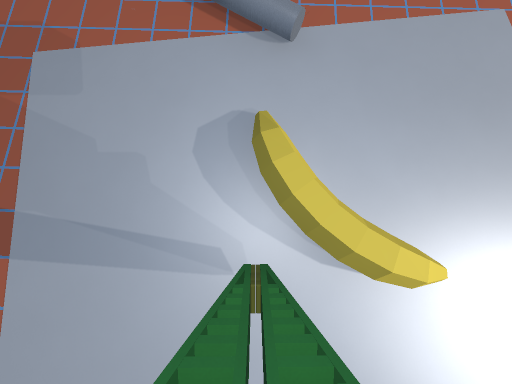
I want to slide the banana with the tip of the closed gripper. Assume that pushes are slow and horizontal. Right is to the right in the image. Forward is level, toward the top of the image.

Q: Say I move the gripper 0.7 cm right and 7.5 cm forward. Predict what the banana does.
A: It slides, and turns clockwise by about 15° (seen from above).
